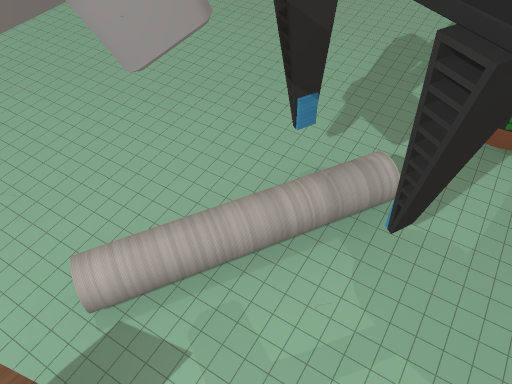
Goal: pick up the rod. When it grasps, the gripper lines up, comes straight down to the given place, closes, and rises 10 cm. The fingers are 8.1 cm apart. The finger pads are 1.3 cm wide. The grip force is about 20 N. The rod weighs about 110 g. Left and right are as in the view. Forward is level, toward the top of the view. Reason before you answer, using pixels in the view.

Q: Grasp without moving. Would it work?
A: Open fingertips: (306, 127) and (395, 221)
Their height above the table: 3.4 cm
Way in: clear.
Between the pads: nothing. They close 0.4 cm short of it.
Answer: No.
